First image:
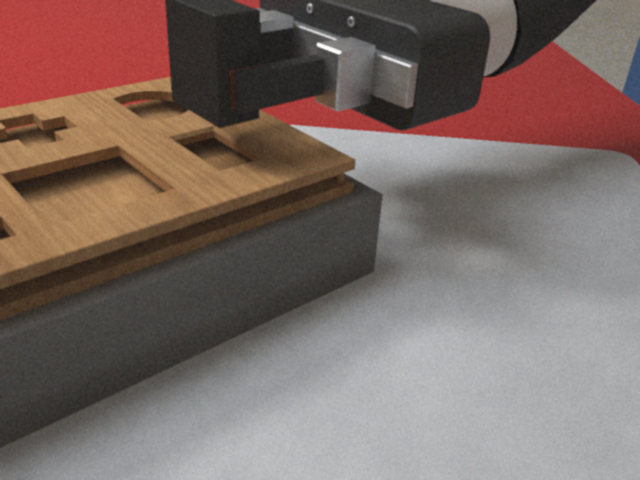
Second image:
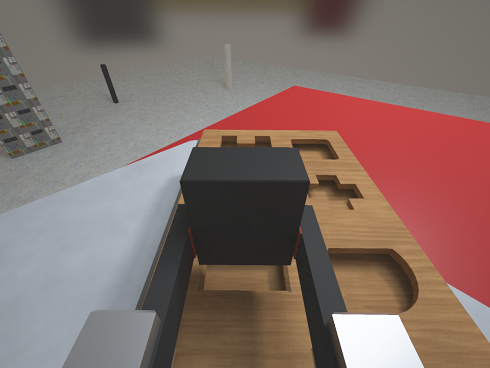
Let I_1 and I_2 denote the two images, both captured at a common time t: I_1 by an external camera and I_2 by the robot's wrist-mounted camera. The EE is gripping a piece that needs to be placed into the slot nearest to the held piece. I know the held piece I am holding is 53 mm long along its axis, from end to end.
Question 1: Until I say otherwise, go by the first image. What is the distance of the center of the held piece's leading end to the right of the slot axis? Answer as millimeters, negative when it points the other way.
-0.4
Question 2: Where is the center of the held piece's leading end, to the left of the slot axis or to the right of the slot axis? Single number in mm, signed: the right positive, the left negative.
-0.4
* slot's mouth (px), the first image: [216, 146]
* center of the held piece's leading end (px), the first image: [214, 109]
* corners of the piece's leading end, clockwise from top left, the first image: [173, 100], [210, 92], [258, 119], [219, 128]
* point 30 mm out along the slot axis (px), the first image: [214, 91]
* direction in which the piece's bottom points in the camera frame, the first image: [-0.05, 0.84, 0.53]
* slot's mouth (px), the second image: [244, 267]
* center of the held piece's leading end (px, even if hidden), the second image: [245, 245]
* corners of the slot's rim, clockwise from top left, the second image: [208, 248], [281, 249], [287, 289], [201, 288]
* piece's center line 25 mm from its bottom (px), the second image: [245, 212]
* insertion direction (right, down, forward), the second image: [-0.01, 0.78, 0.63]
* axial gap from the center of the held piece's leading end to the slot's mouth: 20.4 mm
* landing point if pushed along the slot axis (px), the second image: [244, 266]
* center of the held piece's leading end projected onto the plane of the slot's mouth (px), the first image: [216, 146]
